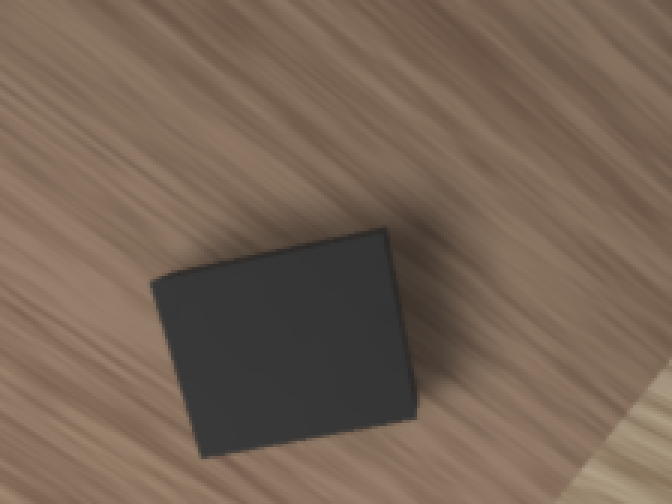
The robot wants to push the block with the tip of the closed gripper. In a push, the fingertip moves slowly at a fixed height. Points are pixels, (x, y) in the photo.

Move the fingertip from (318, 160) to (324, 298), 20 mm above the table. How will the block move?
It slides, and turns clockwise by about 15° (seen from above).
